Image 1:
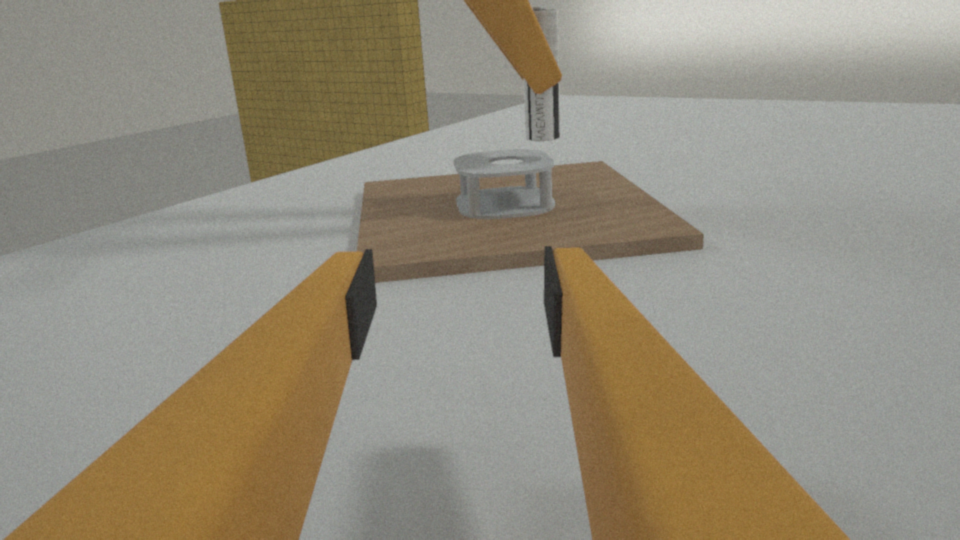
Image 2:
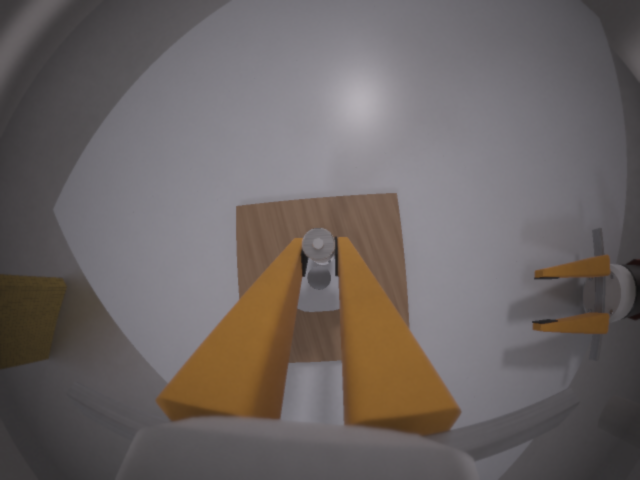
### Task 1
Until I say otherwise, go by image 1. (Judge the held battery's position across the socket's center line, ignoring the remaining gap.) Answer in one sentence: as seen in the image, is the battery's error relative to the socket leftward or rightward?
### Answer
Its error is rightward.

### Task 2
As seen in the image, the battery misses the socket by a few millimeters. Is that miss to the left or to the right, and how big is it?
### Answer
To the right, 15.4 mm

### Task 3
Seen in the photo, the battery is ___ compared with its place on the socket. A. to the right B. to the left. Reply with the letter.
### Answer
A

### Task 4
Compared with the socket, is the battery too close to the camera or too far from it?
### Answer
Too close
